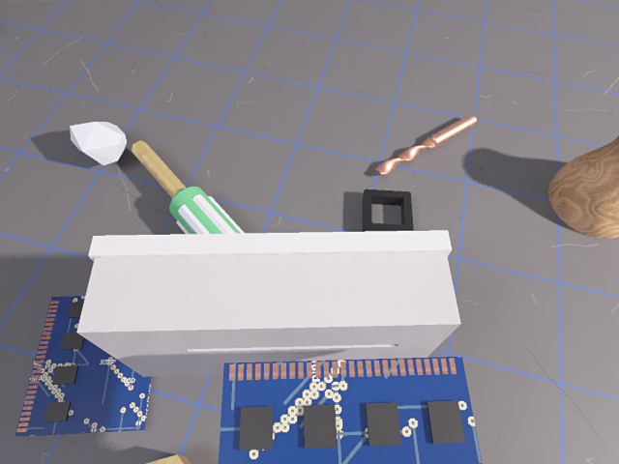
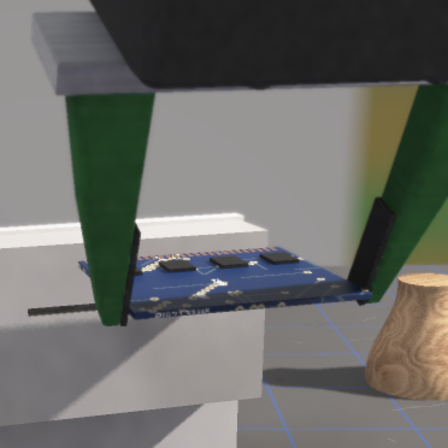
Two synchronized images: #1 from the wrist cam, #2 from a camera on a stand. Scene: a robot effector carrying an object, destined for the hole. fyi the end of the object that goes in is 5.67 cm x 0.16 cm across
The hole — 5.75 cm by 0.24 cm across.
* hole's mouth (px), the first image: (293, 347)
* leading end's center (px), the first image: (343, 360)
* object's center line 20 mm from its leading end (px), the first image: (350, 454)
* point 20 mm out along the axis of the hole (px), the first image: (294, 427)
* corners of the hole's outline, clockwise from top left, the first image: (187, 349), (398, 344), (397, 346), (189, 351)
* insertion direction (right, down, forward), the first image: [-0.03, -0.87, 0.50]
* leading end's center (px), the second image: (180, 256)
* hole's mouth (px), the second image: (130, 304)
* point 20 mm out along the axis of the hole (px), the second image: (153, 322)
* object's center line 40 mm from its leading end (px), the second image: (241, 295)
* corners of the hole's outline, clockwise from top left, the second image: (28, 308), (227, 292), (227, 300), (28, 317)
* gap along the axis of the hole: 6.9 mm
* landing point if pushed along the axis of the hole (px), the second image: (172, 251)
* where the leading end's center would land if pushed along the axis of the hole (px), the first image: (342, 331)

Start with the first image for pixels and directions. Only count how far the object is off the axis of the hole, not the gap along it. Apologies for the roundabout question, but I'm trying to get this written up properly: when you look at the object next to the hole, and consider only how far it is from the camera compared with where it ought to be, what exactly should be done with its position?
Move it farther from the camera

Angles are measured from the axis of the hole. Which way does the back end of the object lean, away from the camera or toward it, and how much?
Away from the camera, 2 degrees.

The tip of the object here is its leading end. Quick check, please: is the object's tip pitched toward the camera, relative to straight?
Yes
